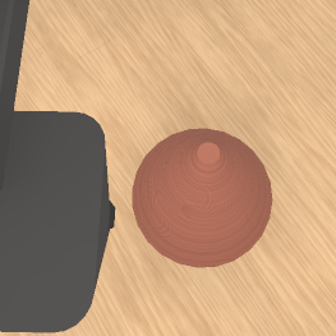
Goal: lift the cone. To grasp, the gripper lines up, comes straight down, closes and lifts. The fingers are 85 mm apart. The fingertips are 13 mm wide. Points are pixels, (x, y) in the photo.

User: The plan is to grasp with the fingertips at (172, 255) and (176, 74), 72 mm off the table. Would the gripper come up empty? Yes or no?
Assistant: Yes
